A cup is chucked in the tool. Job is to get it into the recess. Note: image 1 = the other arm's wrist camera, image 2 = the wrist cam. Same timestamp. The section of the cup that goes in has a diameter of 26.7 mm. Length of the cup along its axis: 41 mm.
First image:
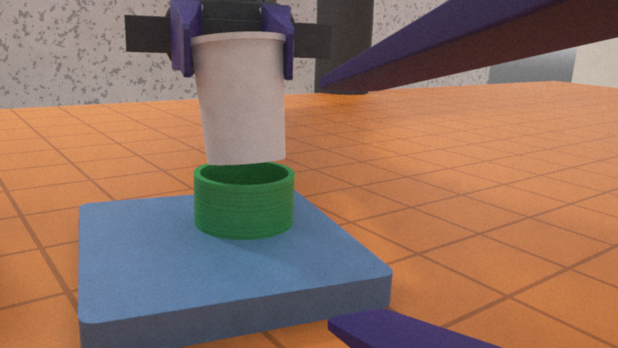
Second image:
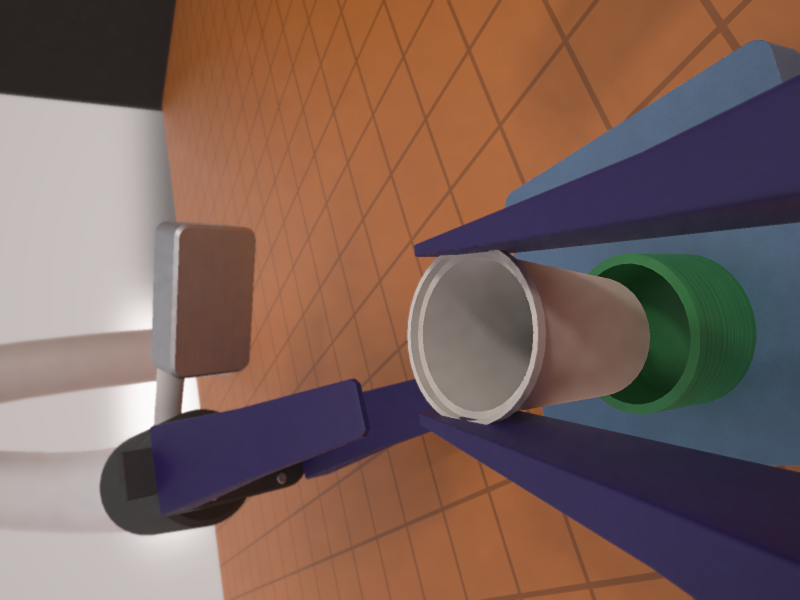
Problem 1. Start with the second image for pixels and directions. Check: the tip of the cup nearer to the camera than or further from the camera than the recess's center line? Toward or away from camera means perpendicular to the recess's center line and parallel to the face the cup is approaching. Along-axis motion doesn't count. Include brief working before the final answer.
The second image: tip at (594, 336), recess at (627, 333)
The first image: tip at (246, 160), recess at (244, 171)
Let g be the gap along the axis, d the offset away from the second image's camera, and s the offset downward in the second image
s ≈ -0.1 mm
In the second image it looks 7.1 mm out along the axis: 0.66 g + 0.75 d = 7.1
In the first image it looks 3.9 mm out along the axis: 0.96 g - 0.27 d + 0.04 s = 3.9
Solving: g = 5.4 mm, d = 4.7 mm
So: further

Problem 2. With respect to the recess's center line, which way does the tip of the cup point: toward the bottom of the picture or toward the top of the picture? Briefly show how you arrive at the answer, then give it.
Tip at (594, 336)
30 mm back along its center line: (504, 334)
If it were straight, that would be at (486, 345)
The difference has a component of 9.3 px toward the top of the picture
At about 5.05 px/mm, that's 9.3 / 5.05 = 1.8 mm
Its tail end leans asin(1.8 / 30) = 3° that way, so its tip points toward the bottom of the picture
So: down

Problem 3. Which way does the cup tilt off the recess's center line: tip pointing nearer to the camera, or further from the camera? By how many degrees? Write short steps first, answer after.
If it were straight, the cup would be seen about 44° from end-on
It's seen about 34° from end-on
Its tail end leans 44 - 34 = 10° nearer to the camera, so its tip points further from the camera
So: further, 10°

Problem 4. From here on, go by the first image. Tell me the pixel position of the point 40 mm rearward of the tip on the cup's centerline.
(237, 41)

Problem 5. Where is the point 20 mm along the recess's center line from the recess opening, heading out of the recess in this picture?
(245, 116)

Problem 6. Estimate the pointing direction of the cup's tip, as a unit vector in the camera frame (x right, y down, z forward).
[0.07, 0.99, 0.12]

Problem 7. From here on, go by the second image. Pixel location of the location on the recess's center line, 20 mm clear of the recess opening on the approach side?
(560, 339)

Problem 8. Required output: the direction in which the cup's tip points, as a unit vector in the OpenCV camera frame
[0.78, 0.05, 0.62]

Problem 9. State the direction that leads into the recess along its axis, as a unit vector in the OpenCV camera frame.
[0.88, -0.03, 0.48]

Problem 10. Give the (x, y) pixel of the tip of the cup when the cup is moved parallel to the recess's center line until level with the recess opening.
(611, 334)

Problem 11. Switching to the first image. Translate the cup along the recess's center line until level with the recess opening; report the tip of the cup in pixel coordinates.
(246, 175)

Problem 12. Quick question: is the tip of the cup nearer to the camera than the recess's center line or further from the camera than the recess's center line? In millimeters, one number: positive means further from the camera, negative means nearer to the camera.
-4.6

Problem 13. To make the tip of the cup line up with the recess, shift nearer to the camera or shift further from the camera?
further
